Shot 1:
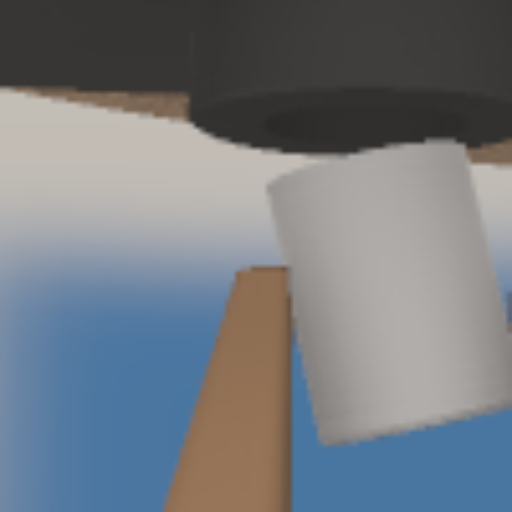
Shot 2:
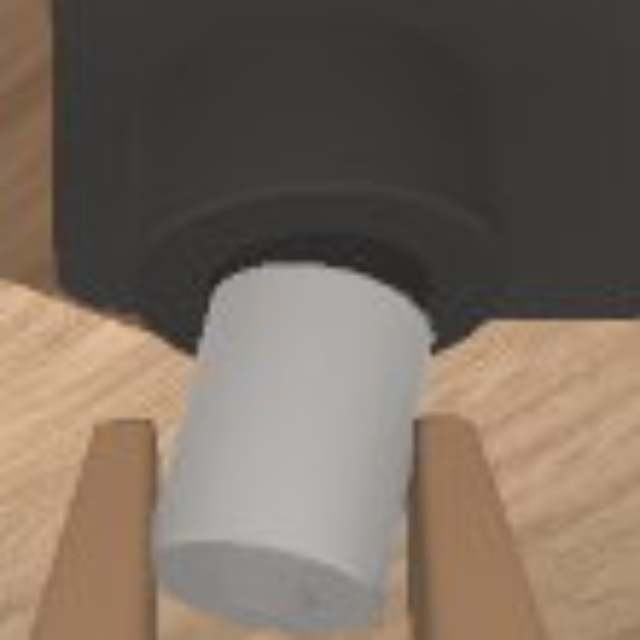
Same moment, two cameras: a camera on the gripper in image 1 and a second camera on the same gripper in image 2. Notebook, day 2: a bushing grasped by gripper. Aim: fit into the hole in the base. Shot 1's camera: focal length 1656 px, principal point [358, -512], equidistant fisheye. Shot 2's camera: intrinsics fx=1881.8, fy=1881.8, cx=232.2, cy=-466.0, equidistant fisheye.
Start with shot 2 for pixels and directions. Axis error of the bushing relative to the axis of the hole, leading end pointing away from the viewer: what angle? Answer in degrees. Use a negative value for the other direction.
1
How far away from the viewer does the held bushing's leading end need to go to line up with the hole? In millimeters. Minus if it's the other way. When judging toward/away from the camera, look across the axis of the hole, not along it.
1.0
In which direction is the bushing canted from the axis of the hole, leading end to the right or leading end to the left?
Right
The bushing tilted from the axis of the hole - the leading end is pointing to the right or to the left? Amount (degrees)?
Right, 12 deg
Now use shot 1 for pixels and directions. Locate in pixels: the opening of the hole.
[365, 126]
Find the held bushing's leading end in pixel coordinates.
[366, 169]
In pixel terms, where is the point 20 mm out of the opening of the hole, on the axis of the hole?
[366, 395]
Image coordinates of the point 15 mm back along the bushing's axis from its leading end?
[410, 365]
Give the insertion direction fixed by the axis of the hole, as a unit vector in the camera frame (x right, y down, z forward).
[0.00, -0.83, 0.56]
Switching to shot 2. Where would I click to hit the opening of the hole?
[319, 293]
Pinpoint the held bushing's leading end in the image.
[321, 324]
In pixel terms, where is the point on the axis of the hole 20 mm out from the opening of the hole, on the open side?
[328, 562]
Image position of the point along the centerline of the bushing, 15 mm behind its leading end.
[276, 524]
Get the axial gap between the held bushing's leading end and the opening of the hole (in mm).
3.1 mm
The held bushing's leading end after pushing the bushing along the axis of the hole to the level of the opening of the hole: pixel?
[319, 285]
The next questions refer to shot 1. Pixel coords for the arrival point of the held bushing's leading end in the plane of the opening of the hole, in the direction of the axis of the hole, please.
[365, 128]
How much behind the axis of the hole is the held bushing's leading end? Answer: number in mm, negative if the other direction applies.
1.0
